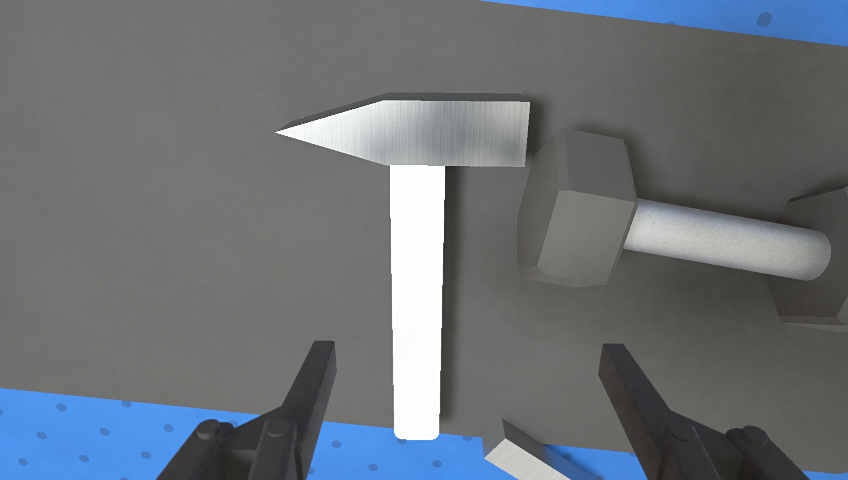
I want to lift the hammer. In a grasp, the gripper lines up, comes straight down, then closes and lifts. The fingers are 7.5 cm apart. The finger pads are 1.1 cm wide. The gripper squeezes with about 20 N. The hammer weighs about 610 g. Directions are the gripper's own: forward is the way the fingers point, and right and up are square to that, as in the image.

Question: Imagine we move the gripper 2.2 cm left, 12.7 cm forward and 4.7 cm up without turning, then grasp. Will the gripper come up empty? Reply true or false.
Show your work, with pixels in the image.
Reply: Open fingertips: [330, 115] and [488, 115]
Their height above the table: 0.8 cm
Way in: a finger hits the hammer at [494, 110].
Answer: true

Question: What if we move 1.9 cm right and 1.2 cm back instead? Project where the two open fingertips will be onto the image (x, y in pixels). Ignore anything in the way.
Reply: [400, 384] and [687, 387]

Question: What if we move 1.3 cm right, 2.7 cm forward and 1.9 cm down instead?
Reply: [390, 357] and [608, 359]

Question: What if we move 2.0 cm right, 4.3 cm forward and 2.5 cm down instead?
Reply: [412, 345] and [611, 347]
